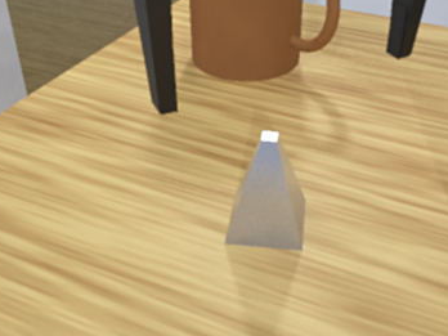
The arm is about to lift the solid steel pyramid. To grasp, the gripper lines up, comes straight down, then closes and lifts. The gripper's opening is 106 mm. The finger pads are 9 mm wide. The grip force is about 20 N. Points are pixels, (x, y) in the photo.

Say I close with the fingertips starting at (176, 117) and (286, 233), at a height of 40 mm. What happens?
The fingers miss it, and close on air.
